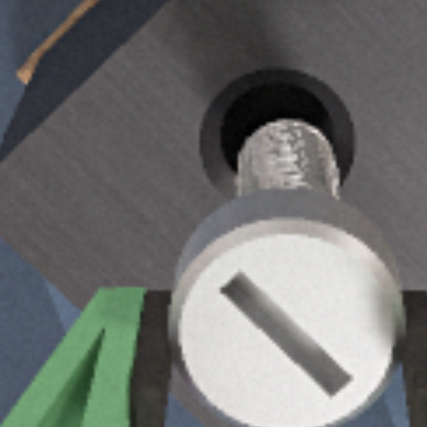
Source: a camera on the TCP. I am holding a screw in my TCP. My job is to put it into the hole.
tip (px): [287, 165]
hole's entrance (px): [277, 143]
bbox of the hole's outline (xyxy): [219, 88, 334, 198]
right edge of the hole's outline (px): [335, 144]
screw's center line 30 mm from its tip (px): [287, 309]
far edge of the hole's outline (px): [276, 198]
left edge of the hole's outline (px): [219, 143]
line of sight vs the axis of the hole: 18°
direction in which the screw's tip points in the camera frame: [0.00, -0.35, 0.93]
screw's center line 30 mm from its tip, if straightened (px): [287, 309]
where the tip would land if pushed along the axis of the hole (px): [287, 155]
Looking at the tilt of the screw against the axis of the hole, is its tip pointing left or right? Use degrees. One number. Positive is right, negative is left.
0
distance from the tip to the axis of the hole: 1.3 mm
